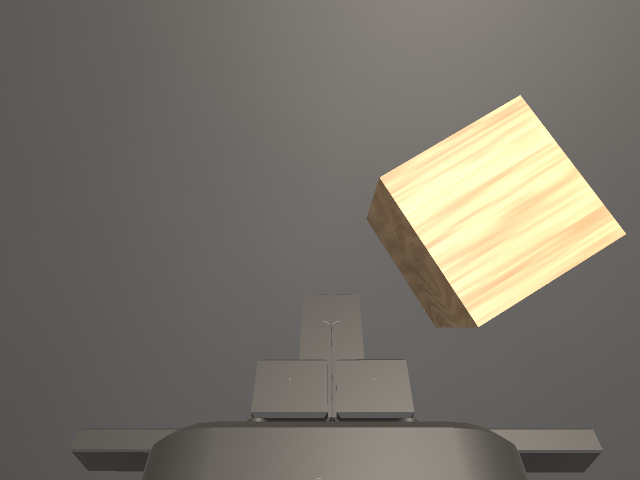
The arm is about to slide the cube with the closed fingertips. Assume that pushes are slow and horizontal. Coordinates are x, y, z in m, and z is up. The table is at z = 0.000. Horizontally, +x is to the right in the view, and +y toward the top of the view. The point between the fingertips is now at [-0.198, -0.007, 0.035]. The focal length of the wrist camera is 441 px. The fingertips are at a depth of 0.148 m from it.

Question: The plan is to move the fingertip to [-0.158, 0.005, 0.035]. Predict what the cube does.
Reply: It slides, and turns counterclockwise by about 15° (seen from above).
